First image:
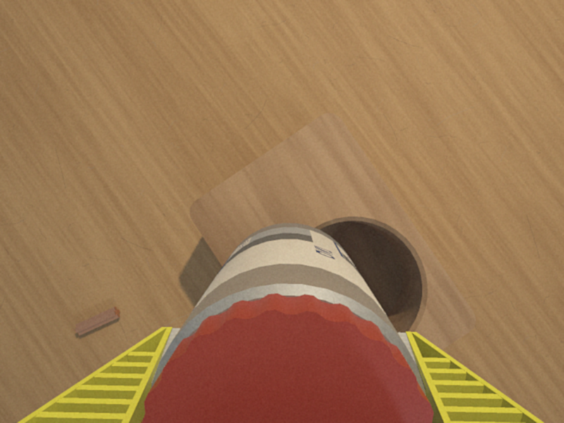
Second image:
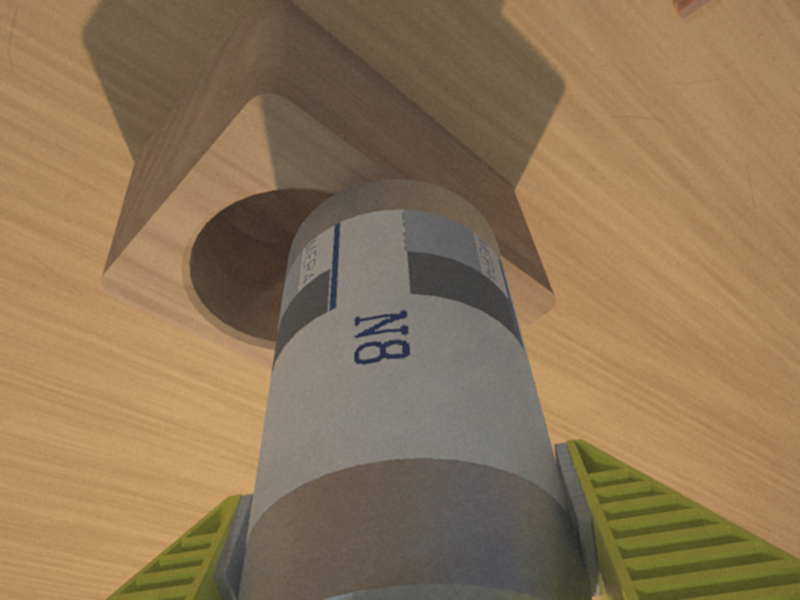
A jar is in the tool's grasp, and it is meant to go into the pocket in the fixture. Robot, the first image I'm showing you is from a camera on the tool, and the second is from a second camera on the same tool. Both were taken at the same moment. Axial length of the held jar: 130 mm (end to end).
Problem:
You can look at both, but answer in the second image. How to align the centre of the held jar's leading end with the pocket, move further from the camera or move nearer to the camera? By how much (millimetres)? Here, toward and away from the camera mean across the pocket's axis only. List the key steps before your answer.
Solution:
Leading end at (394, 268), pocket at (297, 278)
Gap along the axis ≈ 5.4 mm
Pushed straight in, it lands at (392, 256)
Its miss has a component of 14.9 px nearer to the camera
Scale that way ≈ 2.42 px/mm
Offset = 14.9 / 2.42 = 6.2 mm
=> Further, 6.2 mm

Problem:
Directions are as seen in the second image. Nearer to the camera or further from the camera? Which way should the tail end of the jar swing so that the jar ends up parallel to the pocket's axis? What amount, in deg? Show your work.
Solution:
If it were straight, the jar would be seen about 43° from end-on
It's seen about 37° from end-on
Its tail end leans 43 - 37 = 6° nearer to the camera, so its leading end points further from the camera
=> Further, 6°

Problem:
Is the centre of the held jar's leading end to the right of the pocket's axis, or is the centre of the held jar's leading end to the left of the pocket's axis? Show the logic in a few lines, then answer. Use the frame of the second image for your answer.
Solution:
Leading end at (394, 268), pocket at (297, 278)
Gap along the axis ≈ 5.4 mm
Pushed straight in, it lands at (392, 256)
Its miss has a component of 96.5 px to the right
Scale that way ≈ 3.28 px/mm
Offset = 96.5 / 3.28 = 29.4 mm
=> Right

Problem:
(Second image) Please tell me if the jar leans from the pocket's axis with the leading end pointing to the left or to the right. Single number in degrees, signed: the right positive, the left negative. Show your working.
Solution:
Leading end at (394, 268)
50 mm back along its center line: (401, 391)
If it were straight, that would be at (415, 404)
The difference has a component of 14.1 px to the left
At about 4.07 px/mm, that's 14.1 / 4.07 = 3.5 mm
Its tail end leans asin(3.5 / 50) = 4° that way, so its leading end points to the right
=> 4
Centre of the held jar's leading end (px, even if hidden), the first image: (289, 289)
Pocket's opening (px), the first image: (353, 289)
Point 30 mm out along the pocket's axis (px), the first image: (359, 299)
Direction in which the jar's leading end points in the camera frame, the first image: [0.02, -0.09, 1.00]
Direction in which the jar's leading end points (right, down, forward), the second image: [-0.04, -0.63, 0.77]
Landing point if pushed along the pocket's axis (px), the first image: (289, 287)

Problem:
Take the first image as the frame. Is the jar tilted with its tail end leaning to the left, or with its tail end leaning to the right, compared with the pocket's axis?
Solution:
Right

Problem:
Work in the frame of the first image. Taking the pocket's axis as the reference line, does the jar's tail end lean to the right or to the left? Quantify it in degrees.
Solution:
Right, 3°
